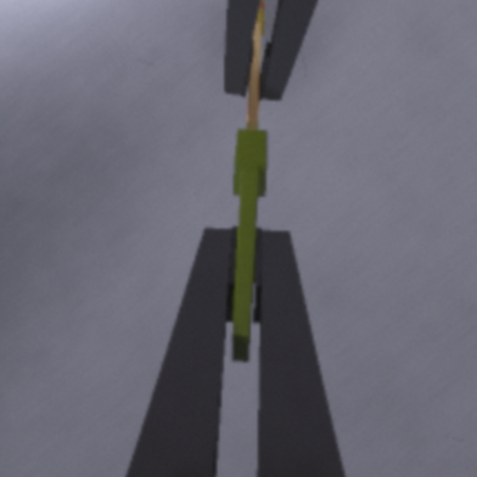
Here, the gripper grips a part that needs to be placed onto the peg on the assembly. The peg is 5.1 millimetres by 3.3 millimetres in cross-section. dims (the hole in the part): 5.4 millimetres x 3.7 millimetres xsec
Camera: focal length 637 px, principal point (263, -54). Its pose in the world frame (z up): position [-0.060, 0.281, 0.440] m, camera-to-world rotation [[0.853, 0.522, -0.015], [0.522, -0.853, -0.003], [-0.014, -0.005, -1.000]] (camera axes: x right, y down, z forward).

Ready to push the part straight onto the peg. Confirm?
Yes. It's lined up and straight, so slide it straight on.
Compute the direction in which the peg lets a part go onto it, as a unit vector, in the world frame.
[-0.18, 0.27, -0.95]
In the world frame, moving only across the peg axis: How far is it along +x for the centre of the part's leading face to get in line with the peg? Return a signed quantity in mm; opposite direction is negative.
0.0
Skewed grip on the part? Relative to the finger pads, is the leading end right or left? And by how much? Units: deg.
1 degree right
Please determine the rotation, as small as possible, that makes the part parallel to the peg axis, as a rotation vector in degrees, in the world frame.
[0, 0, 0]
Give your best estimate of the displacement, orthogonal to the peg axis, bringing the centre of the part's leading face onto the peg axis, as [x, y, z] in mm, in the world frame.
[0.0, 0.0, 0.0]
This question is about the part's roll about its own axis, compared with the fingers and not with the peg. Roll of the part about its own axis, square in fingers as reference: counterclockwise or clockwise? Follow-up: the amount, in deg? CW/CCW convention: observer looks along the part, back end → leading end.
0 degrees
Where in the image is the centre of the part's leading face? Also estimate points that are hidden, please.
(251, 144)
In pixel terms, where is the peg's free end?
(252, 129)
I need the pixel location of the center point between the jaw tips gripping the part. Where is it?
(246, 244)
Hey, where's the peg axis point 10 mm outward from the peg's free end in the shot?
(251, 153)
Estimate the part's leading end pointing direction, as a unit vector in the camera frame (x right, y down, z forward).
[0.02, -0.32, 0.95]
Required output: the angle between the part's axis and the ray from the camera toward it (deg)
36
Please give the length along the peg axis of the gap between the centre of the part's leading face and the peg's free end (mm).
6.6
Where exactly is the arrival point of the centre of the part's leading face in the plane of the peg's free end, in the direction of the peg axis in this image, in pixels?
(252, 129)
